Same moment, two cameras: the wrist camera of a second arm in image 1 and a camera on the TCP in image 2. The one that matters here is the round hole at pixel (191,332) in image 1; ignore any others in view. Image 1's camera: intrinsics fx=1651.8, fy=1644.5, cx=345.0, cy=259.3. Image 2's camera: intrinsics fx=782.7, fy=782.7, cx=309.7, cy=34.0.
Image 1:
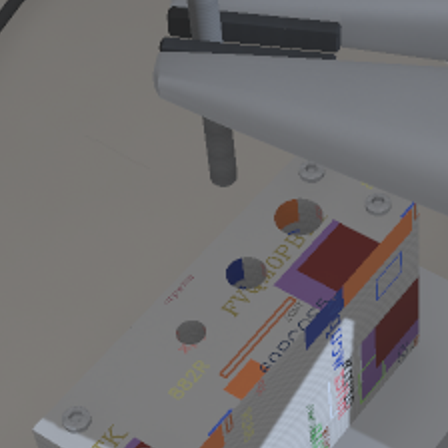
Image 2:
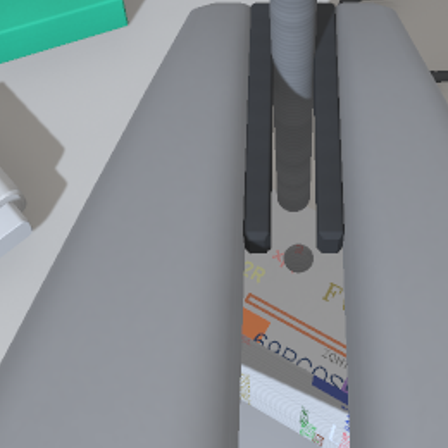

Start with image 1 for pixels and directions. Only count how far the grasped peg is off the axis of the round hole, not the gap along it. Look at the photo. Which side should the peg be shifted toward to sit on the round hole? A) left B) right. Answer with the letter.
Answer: A
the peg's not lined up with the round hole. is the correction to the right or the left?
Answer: to the left
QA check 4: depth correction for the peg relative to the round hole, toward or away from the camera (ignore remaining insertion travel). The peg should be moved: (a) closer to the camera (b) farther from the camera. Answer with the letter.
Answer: b
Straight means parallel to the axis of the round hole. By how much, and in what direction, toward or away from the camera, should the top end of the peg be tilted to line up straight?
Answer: 2° away from the camera
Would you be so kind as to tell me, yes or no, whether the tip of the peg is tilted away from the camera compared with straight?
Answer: Yes
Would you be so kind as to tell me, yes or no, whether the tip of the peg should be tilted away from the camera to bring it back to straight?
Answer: No
